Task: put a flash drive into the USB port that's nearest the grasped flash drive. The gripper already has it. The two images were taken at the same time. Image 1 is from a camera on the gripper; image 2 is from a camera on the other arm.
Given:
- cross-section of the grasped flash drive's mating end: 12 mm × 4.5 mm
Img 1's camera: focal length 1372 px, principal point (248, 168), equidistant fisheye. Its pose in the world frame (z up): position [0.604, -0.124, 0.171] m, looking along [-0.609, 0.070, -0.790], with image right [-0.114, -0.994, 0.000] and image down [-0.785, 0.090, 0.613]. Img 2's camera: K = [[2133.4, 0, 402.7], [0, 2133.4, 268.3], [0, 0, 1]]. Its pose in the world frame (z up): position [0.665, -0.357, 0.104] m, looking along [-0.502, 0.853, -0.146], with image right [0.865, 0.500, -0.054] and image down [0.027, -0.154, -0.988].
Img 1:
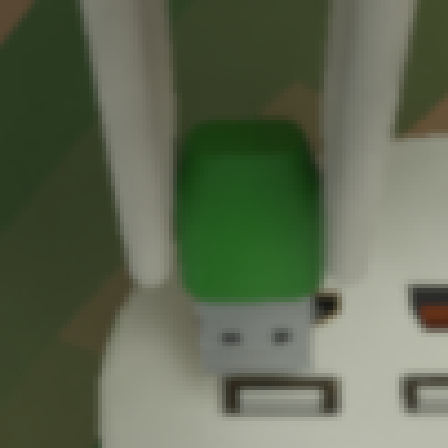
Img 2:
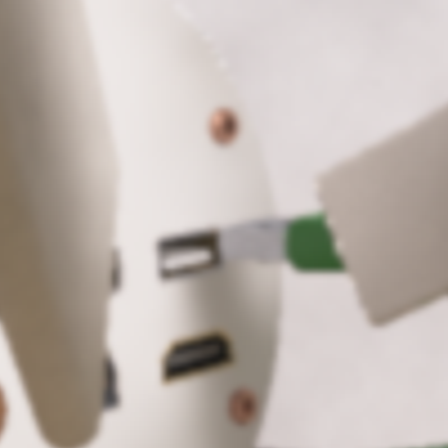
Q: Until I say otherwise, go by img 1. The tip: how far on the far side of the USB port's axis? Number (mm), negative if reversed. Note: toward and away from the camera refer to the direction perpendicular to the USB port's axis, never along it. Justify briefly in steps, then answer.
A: Img 1: tip at (258, 359), USB port at (280, 395)
Img 2: tip at (245, 237), USB port at (190, 254)
Let g be the gap along the axis, d the offset away from img 1's camera, and s the offset to the right in img 1
s ≈ -2.5 mm
In img 1 it looks 3.9 mm out along the axis: 0.68 g + 0.73 d + 0.01 s = 3.9
In img 2 it looks -2.7 mm across the axis (down is positive): 0.99 d + 0.16 s = -2.7
Solving: g = 8.3 mm, d = -2.3 mm
Final answer: -2.3
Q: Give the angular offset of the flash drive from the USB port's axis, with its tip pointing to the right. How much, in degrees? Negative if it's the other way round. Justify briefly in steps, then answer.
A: Tip at (258, 359)
30 mm back along its center line: (245, 140)
If it were straight, that would be at (260, 139)
The difference has a component of 15.0 px to the left
At about 10.48 px/mm, that's 15.0 / 10.48 = 1.4 mm
Its rear end leans asin(1.4 / 30) = 3° that way, so its tip points to the right
Final answer: 3
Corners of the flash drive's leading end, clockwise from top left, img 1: (204, 346), (312, 343), (314, 372), (203, 376)
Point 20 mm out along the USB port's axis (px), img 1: (283, 266)
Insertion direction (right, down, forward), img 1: [0.00, 0.79, 0.61]
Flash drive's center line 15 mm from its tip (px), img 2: (332, 240)
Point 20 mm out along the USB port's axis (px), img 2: (300, 259)
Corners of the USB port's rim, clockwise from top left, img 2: (158, 242), (218, 229), (221, 265), (161, 278)
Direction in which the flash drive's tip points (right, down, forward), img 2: [-0.83, -0.03, 0.56]
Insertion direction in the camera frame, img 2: [-0.80, -0.04, 0.60]
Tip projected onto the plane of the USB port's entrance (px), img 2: (201, 235)
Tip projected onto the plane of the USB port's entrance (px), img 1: (258, 410)
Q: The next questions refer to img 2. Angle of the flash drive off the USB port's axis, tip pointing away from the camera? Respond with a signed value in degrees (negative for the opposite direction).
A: -3
